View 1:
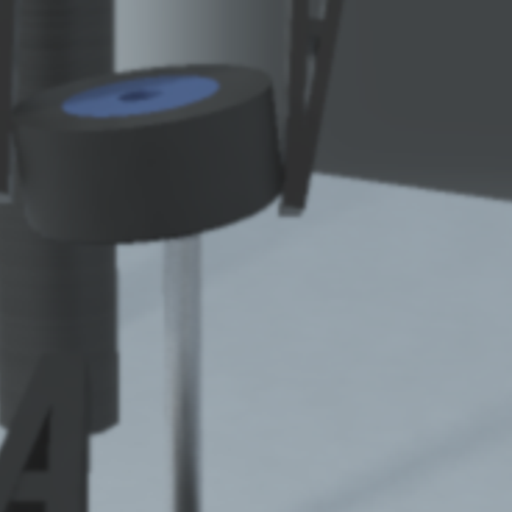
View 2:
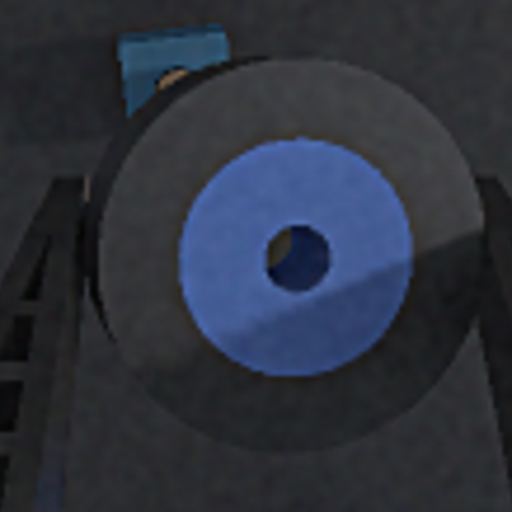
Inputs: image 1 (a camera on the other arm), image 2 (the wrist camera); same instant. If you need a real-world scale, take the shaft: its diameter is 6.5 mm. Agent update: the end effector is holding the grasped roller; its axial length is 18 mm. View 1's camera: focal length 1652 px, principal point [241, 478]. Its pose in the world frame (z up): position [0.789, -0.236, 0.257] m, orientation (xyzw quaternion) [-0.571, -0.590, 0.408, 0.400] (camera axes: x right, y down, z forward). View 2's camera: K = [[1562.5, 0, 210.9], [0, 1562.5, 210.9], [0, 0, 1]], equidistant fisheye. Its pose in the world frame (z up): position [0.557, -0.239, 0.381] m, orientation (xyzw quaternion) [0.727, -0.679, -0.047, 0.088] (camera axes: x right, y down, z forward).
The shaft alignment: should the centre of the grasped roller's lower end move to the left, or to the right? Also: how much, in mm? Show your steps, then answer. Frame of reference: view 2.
Leading end at [261, 238], shaft at [222, 257]
Gap along the axis ≈ 6.0 mm
Pushed straight on, it lands at [257, 227]
Its miss has a component of 35.3 px to the right
Scale that way ≈ 8.32 px/mm
Offset = 35.3 / 8.32 = 4.2 mm
Answer: 4.2 mm left

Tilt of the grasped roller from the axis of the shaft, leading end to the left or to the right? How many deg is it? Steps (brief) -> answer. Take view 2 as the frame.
Leading end at [261, 238]
10 mm back along its center line: [281, 249]
If it were straight, that would be at [269, 257]
The difference has a component of 11.6 px to the right
At about 9.07 px/mm, that's 11.6 / 9.07 = 1.3 mm
Its rear end leans asin(1.3 / 10) = 7° that way, so its leading end points to the left
Answer: 7 degrees left

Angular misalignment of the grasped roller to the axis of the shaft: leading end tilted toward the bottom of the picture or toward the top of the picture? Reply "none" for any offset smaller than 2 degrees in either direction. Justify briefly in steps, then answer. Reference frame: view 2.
Leading end at [261, 238]
10 mm back along its center line: [281, 249]
If it were straight, that would be at [269, 257]
The difference has a component of 7.5 px toward the top of the picture
At about 8.88 px/mm, that's 7.5 / 8.88 = 0.8 mm
Its rear end leans asin(0.8 / 10) = 5° that way, so its leading end points toward the bottom of the picture
Answer: down

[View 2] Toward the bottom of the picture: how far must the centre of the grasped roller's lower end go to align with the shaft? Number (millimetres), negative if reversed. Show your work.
Leading end at [261, 238], shaft at [222, 257]
Gap along the axis ≈ 6.0 mm
Pushed straight on, it lands at [257, 227]
Its miss has a component of 29.8 px toward the top of the picture
Scale that way ≈ 8.15 px/mm
Offset = 29.8 / 8.15 = 3.7 mm
Answer: 3.7

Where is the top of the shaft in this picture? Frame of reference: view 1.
[182, 236]

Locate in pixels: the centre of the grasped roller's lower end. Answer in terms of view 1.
[156, 205]

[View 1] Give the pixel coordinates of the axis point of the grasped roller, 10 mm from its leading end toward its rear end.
[147, 145]

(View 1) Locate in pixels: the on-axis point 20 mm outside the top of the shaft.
[181, 114]

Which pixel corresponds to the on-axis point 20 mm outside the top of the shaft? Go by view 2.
[233, 299]

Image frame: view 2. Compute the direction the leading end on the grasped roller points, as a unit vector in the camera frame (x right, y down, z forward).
[-0.18, -0.11, 0.98]

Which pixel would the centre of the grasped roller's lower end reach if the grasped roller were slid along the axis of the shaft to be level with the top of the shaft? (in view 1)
[156, 241]

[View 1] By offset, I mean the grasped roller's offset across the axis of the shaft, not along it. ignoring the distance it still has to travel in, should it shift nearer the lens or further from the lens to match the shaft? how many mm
further from the lens, 3.7 mm

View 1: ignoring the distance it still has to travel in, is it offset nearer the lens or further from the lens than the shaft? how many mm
nearer the lens, 3.7 mm
